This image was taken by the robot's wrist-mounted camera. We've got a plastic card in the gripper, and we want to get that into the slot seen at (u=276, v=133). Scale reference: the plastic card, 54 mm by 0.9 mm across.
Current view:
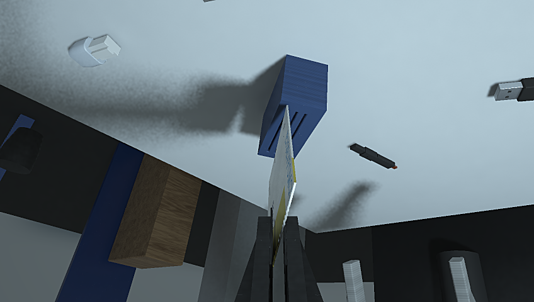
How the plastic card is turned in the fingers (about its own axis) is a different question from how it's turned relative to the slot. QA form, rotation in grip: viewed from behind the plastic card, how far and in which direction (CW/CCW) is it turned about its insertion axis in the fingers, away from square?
12.2° CW
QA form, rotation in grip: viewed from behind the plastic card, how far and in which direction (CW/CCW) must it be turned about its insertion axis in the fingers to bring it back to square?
12.2° CCW
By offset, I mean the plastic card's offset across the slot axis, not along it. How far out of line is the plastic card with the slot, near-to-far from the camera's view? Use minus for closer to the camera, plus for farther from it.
-10 mm
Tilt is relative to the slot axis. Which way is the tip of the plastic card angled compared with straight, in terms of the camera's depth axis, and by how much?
Away from the camera, 34.0°
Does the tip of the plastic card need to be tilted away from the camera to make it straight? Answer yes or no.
no
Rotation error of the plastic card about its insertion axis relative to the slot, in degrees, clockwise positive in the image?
-4.4
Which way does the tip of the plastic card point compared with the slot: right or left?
Left
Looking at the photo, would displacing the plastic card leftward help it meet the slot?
Yes
